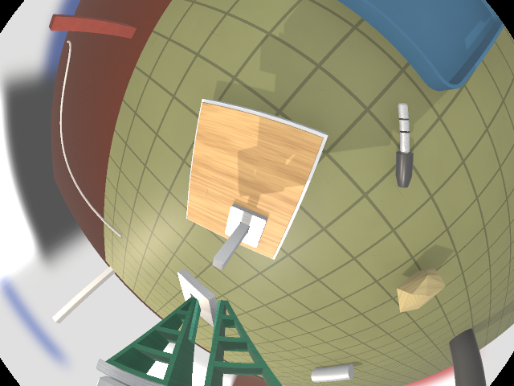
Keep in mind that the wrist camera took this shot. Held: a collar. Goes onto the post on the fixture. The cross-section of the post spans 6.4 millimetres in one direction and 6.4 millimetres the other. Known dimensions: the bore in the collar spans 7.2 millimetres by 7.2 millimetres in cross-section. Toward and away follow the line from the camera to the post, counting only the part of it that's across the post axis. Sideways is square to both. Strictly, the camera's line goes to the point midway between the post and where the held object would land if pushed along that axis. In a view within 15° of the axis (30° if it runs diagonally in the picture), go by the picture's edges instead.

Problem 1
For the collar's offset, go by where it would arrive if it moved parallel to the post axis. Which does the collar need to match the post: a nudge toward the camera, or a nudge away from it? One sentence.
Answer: It needs a nudge toward the camera.
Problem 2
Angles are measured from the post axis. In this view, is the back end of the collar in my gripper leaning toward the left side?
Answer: Yes
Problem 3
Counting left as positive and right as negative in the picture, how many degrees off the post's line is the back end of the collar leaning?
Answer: 19°
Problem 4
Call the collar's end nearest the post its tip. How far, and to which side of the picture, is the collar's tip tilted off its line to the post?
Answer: 19° to the right
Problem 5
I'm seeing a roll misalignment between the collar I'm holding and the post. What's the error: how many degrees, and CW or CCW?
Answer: 15° CCW
